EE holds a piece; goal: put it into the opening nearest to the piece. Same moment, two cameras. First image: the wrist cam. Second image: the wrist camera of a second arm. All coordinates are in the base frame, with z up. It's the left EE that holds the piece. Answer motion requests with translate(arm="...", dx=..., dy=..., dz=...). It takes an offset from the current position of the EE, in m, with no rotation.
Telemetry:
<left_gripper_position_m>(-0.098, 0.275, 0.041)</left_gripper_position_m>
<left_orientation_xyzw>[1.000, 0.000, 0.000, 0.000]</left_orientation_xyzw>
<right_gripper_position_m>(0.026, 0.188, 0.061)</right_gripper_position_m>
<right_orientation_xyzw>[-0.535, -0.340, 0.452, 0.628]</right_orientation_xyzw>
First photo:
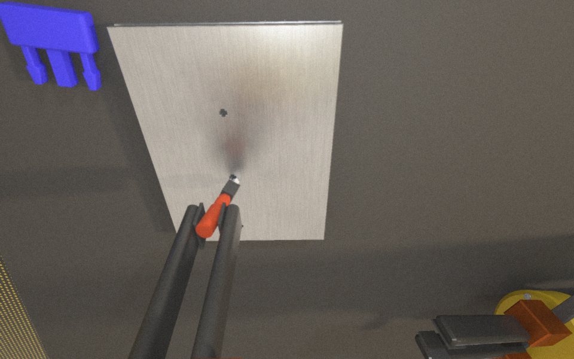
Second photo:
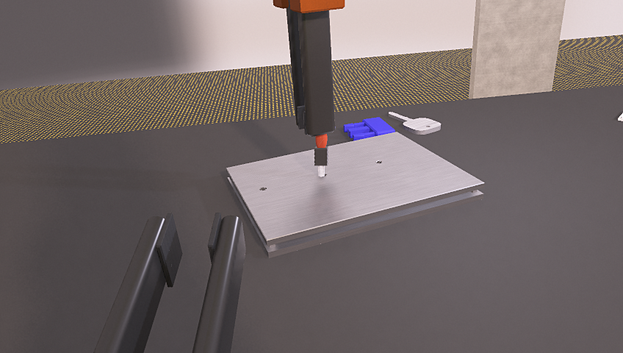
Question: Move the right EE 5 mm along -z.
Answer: translate(arm="right", dx=0.000, dy=0.000, dz=-0.005)
